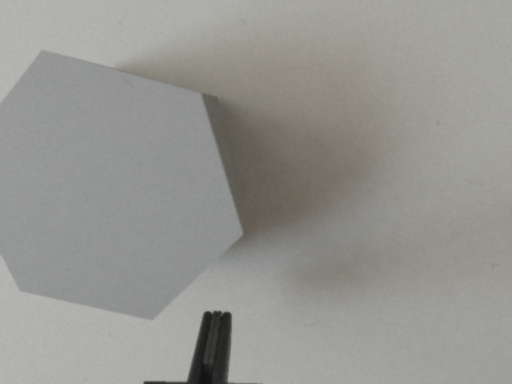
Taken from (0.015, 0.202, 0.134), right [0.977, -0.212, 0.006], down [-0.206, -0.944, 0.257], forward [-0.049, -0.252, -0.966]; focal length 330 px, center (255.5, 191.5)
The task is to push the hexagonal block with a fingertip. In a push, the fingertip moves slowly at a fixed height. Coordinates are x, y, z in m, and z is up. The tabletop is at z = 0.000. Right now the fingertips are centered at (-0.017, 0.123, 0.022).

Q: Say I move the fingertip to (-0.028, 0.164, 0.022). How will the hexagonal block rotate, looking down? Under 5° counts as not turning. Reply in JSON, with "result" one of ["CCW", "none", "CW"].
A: {"result": "none"}

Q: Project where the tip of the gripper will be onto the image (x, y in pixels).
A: (161, 236)

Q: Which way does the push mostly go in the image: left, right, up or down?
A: up

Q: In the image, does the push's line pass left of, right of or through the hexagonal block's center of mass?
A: Through it

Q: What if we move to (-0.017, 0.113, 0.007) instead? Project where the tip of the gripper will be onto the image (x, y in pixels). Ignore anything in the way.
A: (226, 324)
